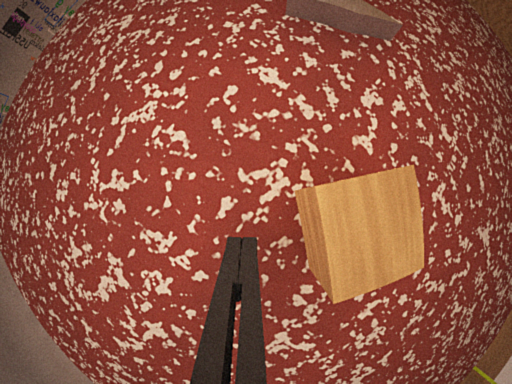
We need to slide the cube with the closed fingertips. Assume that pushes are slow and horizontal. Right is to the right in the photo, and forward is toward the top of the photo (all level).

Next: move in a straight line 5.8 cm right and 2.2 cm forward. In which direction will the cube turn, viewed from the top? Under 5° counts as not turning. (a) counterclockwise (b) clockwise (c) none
b

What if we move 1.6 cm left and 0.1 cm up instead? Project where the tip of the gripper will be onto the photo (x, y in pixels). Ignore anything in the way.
(214, 247)

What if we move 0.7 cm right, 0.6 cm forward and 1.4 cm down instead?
(255, 233)

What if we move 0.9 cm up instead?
(241, 252)

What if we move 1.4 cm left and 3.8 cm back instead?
(220, 306)

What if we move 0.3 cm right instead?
(247, 248)

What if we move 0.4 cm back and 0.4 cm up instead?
(242, 255)
